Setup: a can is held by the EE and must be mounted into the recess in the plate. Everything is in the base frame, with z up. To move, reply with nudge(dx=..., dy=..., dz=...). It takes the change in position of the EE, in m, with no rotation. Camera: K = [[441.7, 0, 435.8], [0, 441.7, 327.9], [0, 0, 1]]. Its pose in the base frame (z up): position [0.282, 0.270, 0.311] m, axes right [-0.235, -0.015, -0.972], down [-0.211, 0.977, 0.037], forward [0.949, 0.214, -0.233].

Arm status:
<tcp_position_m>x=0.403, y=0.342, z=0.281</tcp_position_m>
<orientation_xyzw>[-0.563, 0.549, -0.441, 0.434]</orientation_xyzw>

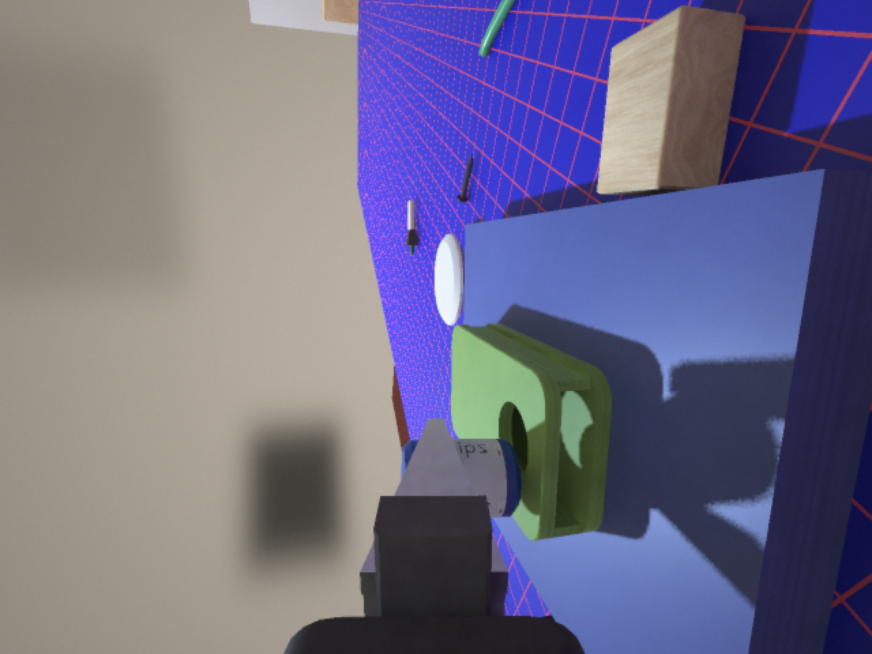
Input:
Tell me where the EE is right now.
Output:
x=0.403, y=0.342, z=0.281

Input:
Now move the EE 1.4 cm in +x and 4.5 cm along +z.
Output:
nudge(dx=0.014, dy=0.000, dz=0.045)

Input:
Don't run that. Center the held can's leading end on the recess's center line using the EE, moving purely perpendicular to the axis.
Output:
nudge(dx=0.008, dy=-0.008, dz=0.000)
